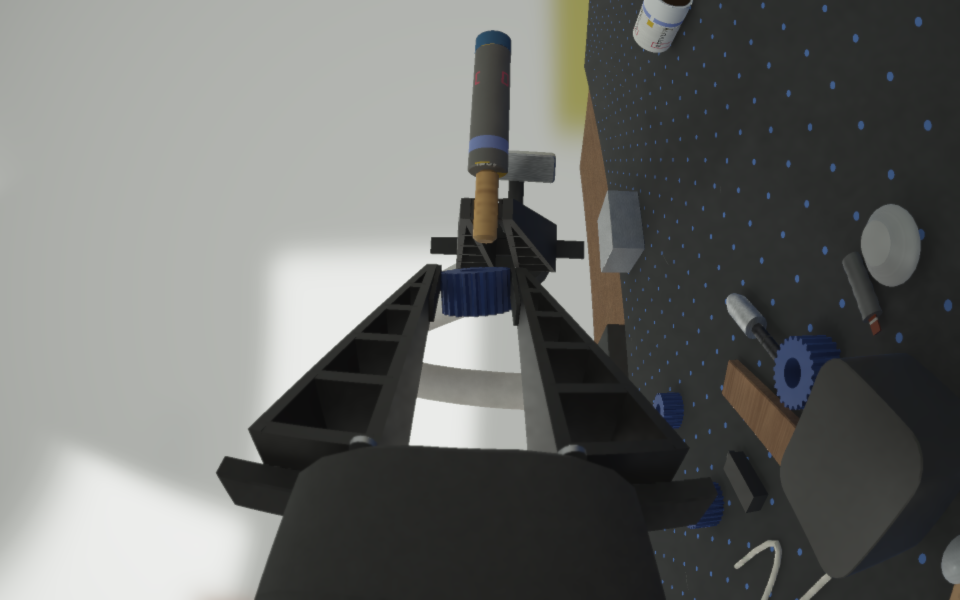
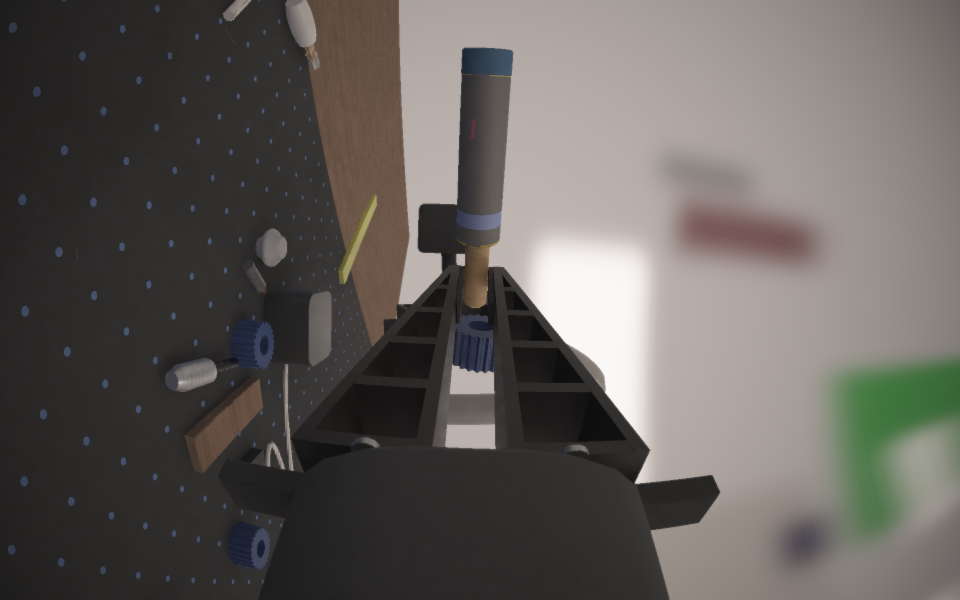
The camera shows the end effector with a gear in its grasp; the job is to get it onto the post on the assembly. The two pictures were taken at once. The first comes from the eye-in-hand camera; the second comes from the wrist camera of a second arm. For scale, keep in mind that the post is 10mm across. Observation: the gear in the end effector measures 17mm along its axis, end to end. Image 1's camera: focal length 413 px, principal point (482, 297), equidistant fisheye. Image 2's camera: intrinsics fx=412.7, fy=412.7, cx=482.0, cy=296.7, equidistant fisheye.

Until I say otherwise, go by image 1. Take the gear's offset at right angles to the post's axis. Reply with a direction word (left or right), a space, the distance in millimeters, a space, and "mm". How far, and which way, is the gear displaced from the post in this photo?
left 3.6 mm
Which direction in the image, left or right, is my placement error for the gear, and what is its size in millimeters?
Left, 3.6 mm
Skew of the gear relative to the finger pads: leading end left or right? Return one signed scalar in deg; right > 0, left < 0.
-6
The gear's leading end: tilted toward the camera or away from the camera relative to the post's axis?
toward
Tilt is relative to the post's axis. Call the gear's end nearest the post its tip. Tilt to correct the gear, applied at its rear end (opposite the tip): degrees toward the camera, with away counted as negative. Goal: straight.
13°
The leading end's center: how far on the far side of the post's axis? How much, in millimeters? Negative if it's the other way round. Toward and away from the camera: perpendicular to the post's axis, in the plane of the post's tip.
-0.3
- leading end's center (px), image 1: (474, 270)
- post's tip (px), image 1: (484, 241)
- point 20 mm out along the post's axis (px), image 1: (482, 289)
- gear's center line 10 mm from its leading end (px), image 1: (476, 294)
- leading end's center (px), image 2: (481, 325)
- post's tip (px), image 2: (474, 304)
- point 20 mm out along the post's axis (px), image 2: (473, 339)
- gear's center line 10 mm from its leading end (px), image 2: (478, 345)
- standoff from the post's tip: 12.3 mm
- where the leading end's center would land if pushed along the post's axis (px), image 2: (482, 303)
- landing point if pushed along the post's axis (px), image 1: (476, 240)
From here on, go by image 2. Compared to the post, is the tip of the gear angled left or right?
Right.
